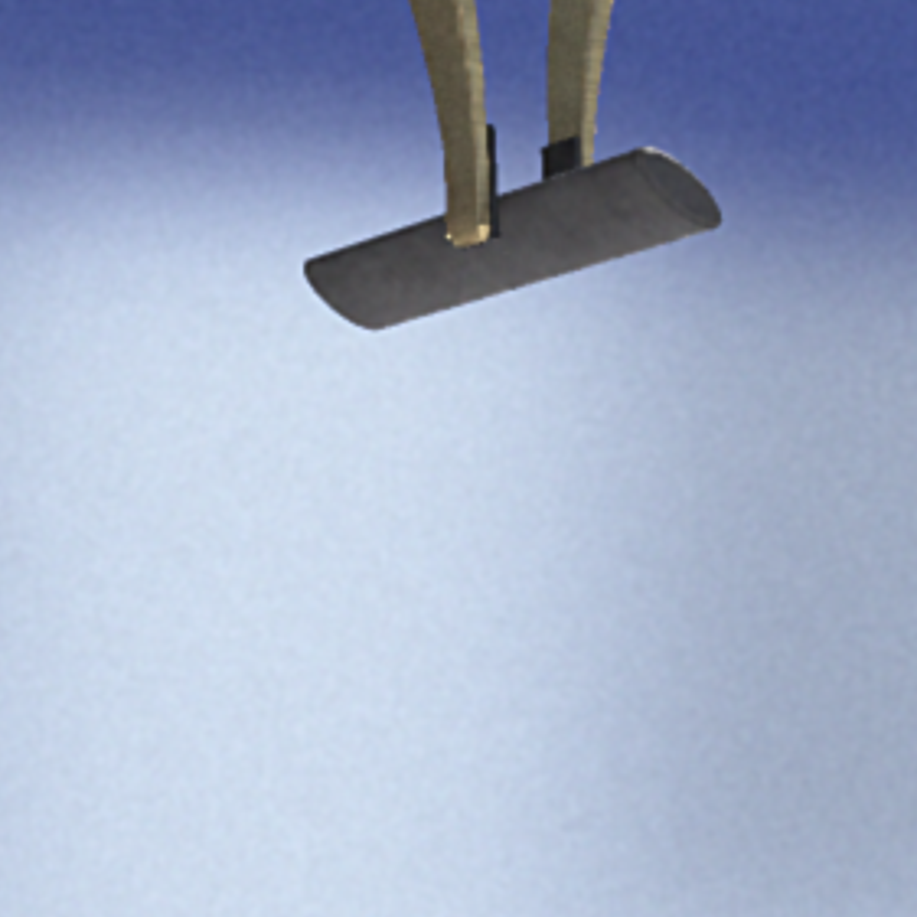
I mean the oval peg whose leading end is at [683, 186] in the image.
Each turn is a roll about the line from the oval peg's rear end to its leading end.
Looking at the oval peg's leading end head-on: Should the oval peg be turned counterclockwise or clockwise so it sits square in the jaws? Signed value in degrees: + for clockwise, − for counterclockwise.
-31

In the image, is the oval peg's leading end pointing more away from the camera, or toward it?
toward
